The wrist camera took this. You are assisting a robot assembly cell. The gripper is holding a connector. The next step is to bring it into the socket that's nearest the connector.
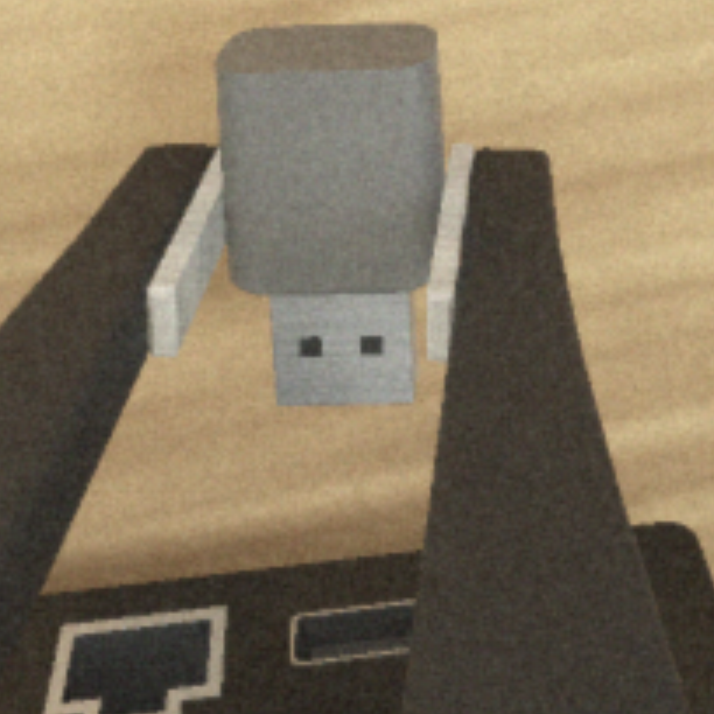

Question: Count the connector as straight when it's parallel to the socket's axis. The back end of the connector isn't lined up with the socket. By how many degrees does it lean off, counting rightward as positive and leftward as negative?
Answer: -2°
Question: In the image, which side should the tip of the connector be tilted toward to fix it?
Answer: Left
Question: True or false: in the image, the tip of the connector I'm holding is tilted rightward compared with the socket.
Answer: True
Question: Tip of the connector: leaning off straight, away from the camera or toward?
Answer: Toward
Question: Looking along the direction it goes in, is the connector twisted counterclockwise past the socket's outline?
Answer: No.
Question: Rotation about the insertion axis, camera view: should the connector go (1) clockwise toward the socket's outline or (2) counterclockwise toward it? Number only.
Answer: 2
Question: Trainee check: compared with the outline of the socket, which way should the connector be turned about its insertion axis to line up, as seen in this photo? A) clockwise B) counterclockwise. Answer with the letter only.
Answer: B
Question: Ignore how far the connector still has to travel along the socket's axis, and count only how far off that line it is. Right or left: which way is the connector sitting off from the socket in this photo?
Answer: left
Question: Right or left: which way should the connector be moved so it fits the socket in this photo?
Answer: right
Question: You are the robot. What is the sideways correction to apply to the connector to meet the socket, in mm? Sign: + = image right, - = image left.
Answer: +1.0 mm
